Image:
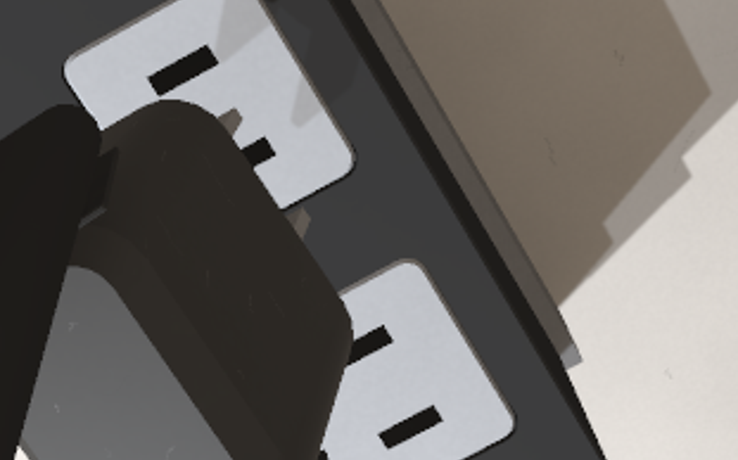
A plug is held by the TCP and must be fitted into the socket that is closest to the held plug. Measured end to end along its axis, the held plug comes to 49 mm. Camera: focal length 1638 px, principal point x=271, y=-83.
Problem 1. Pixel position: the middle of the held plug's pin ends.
x=249, y=175
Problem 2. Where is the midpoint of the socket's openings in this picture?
x=212, y=116
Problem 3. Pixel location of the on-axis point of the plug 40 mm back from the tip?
x=144, y=372
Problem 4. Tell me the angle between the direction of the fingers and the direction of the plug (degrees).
16 degrees
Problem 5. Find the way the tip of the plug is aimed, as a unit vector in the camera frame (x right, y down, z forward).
[0.20, -0.25, 0.95]
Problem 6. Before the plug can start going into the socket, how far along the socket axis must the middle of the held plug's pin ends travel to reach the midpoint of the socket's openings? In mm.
8.4 mm
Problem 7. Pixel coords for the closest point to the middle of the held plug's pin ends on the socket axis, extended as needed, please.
x=217, y=151
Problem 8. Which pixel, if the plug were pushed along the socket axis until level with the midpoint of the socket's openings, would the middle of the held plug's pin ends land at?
x=243, y=139
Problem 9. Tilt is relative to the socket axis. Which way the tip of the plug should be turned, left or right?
It should be turned to the left.
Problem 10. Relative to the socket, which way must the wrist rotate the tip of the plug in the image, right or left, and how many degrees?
Left, 16 degrees
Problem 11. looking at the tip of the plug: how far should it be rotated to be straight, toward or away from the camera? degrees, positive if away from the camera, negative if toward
-6°
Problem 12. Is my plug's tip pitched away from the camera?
Yes.
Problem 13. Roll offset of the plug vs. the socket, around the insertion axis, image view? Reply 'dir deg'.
ccw 5
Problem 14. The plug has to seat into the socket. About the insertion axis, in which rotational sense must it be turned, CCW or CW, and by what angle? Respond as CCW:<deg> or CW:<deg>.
CW:5
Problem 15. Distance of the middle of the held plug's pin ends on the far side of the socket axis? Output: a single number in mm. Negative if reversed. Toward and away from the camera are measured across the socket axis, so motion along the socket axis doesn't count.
3.3
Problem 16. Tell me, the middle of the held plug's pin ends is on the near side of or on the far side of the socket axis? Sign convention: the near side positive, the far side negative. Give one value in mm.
-3.3
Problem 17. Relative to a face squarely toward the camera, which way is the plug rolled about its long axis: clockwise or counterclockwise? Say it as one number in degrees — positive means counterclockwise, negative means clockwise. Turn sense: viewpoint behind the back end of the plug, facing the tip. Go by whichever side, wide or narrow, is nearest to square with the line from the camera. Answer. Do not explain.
-30
